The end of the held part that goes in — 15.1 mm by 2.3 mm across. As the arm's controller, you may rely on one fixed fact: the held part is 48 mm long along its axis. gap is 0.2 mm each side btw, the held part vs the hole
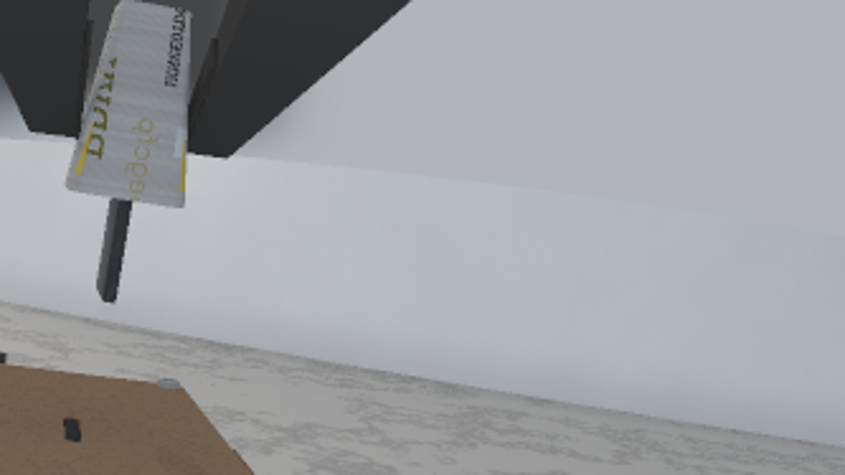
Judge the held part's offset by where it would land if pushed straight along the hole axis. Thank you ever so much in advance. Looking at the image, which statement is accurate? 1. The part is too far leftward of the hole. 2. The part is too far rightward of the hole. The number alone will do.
2
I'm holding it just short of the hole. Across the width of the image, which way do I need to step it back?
To the left.
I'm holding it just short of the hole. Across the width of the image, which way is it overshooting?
To the right.
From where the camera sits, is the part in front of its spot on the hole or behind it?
behind
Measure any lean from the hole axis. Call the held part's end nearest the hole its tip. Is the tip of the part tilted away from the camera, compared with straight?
Yes
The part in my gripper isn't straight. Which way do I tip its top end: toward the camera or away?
Away from the camera.
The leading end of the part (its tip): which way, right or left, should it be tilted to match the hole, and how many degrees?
Right, 2°
